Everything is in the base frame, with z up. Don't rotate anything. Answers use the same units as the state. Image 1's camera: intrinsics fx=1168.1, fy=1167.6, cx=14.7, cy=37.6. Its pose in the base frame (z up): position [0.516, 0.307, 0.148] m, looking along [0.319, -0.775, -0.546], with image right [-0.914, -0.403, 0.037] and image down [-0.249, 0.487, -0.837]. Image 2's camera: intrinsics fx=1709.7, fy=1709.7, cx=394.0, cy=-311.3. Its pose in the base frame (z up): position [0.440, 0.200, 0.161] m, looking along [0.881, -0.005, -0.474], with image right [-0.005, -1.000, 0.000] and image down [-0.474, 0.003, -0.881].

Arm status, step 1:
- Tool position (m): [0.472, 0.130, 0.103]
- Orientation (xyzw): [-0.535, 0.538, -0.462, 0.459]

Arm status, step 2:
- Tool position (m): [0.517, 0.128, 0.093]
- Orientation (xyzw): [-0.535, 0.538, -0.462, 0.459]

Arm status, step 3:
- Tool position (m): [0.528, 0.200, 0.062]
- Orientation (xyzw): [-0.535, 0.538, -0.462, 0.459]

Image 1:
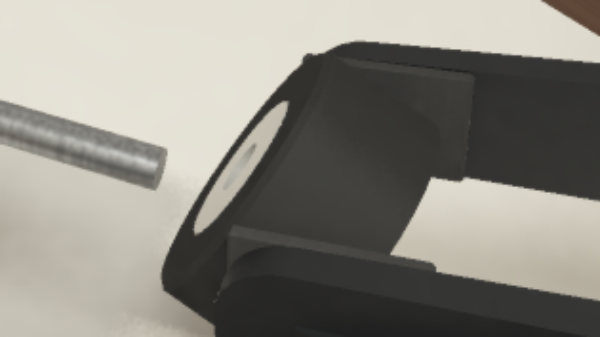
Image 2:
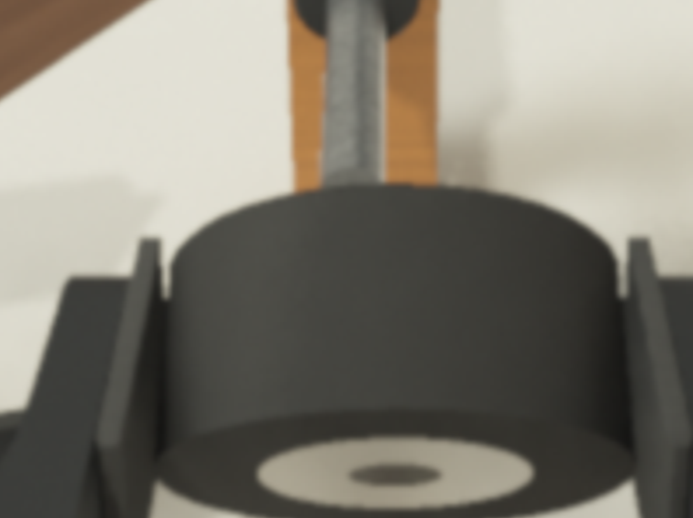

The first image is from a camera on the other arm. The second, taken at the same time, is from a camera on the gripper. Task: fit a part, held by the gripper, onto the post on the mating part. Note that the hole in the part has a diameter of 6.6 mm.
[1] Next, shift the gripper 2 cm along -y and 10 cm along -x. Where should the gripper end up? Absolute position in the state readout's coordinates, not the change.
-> [0.428, 0.180, 0.062]

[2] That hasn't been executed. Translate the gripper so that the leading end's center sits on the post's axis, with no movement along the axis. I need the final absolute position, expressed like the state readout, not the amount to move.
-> [0.528, 0.203, 0.061]
